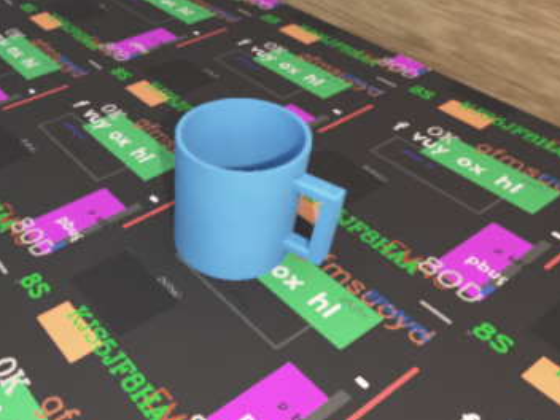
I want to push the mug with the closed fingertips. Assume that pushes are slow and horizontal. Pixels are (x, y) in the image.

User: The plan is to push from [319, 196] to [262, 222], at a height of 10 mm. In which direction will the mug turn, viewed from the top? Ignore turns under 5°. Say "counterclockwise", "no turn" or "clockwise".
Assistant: no turn
